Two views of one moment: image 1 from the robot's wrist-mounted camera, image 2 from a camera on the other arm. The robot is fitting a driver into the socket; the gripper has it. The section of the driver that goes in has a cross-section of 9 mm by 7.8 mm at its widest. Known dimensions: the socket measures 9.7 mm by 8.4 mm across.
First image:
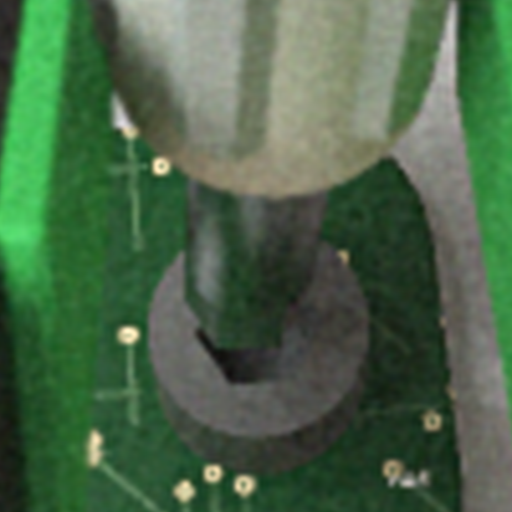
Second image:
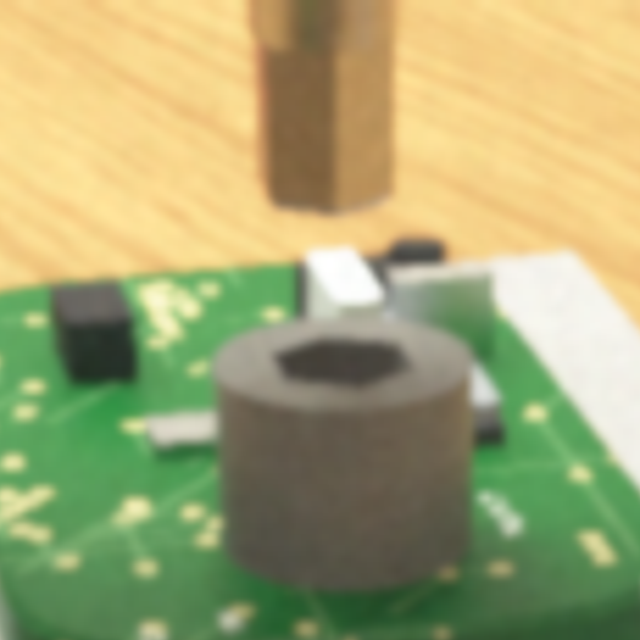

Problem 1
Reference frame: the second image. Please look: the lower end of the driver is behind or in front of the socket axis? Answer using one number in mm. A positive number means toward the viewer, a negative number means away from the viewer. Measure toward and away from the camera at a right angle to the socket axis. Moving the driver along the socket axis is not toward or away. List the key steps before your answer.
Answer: The second image: bottom at [325, 195], socket at [343, 361]
The first image: bottom at [246, 296], socket at [258, 327]
Let g be the gap along the axis, d the offset away from the second image's camera, and s the offset to the right in the second image
s ≈ -0.9 mm
In the second image it looks 9.8 mm out along the axis: 0.94 g + 0.34 d = 9.8
In the first image it looks -0.8 mm across the axis (right is positive): -0.99 d + 0.16 s = -0.8
Solving: g = 10.2 mm, d = 0.7 mm
Final answer: -0.7
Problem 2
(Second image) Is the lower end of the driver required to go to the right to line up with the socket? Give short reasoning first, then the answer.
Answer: Bottom at [325, 195], socket at [343, 361]
Gap along the axis ≈ 10.2 mm
Pushed straight in, it lands at [328, 357]
Its miss has a component of 14.1 px to the left
Scale that way ≈ 15.76 px/mm
Offset = 14.1 / 15.76 = 0.9 mm
Final answer: Yes
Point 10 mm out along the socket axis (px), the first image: [257, 286]
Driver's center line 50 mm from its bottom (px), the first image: [273, 14]
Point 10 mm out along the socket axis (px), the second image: [340, 202]
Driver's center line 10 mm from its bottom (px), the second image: [323, 29]
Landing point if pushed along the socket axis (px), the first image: [248, 337]
